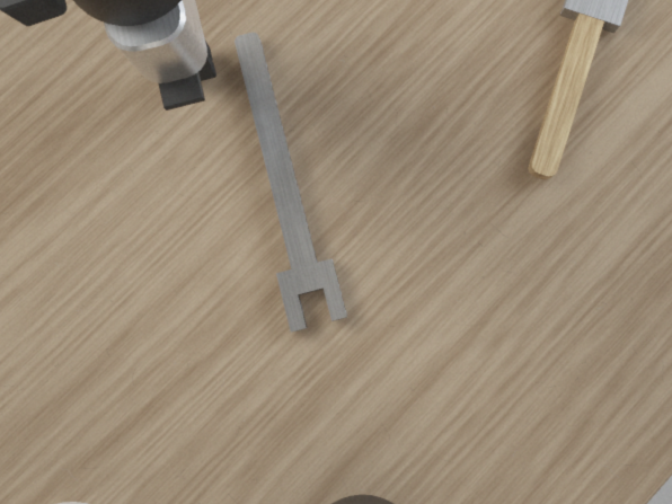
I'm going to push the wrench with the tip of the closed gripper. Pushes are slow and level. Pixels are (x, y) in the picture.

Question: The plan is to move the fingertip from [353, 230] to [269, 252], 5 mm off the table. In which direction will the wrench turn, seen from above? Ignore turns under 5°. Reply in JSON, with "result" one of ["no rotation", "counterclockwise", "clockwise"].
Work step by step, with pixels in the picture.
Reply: In the picture, it goes mostly left.
The center of mass is at [285, 189].
The push's line passes below the center of mass.
Pushing left, below the center of mass, turns it clockwise.
Answer: {"result": "clockwise"}
